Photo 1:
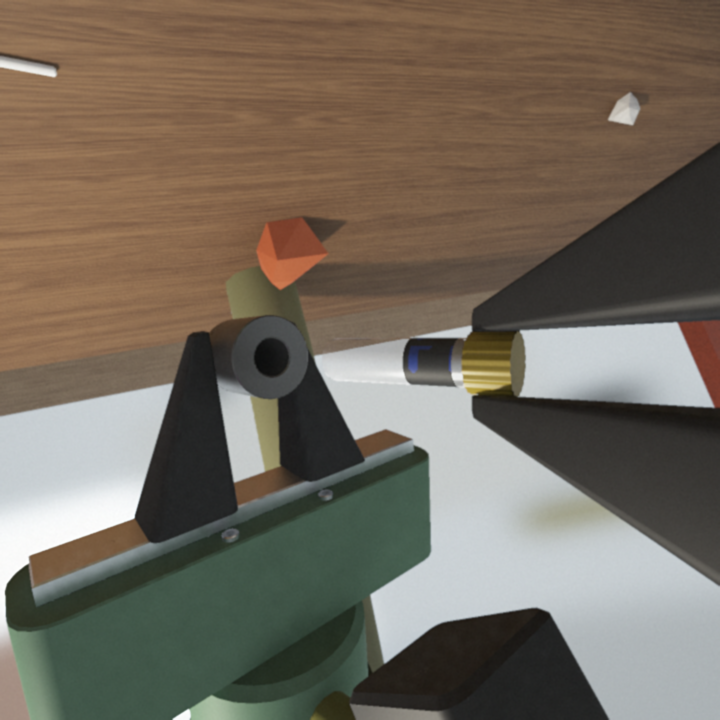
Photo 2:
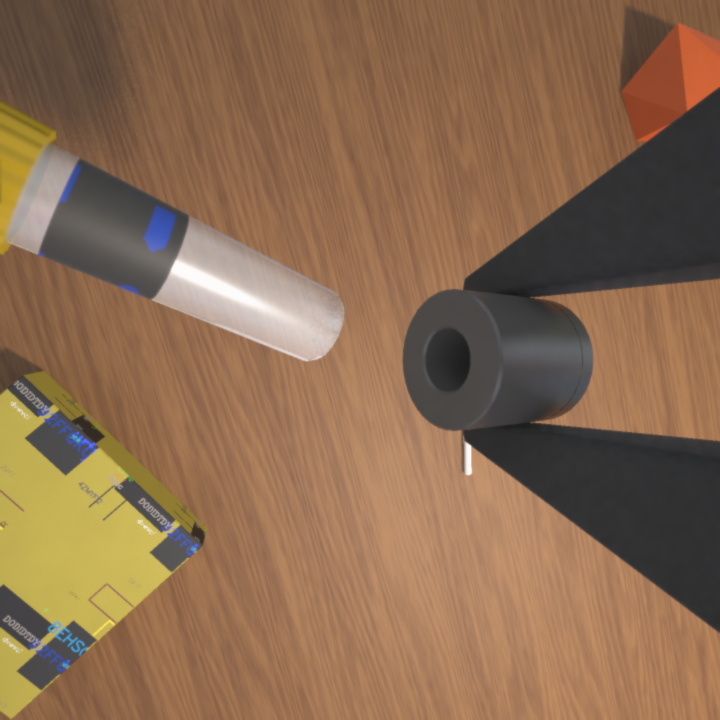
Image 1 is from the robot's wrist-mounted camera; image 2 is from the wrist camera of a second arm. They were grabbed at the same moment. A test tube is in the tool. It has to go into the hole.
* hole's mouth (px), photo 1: [272, 357]
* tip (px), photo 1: [333, 359]
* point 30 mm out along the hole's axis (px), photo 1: [331, 359]
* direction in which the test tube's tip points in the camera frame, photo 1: [-0.85, -0.02, 0.53]
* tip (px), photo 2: [323, 328]
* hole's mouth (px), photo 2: [444, 360]
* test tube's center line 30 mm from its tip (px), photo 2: [92, 222]
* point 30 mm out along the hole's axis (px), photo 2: [281, 360]
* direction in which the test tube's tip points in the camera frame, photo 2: [0.76, 0.33, 0.56]
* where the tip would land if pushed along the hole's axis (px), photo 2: [448, 333]
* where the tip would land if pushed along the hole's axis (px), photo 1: [286, 357]
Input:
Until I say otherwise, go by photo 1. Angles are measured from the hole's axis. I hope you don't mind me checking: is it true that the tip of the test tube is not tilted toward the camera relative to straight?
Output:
No
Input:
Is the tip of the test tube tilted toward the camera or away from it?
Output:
toward
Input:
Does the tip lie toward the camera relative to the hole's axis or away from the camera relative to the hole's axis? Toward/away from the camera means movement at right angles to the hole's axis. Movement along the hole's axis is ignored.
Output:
away
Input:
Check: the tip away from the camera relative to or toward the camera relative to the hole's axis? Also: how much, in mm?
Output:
away, 5 mm
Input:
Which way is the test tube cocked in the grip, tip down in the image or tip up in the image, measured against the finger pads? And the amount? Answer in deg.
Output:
up, 1°
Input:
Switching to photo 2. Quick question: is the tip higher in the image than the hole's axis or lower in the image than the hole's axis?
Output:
higher
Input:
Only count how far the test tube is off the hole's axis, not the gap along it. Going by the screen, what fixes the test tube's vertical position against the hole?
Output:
Bring it lower
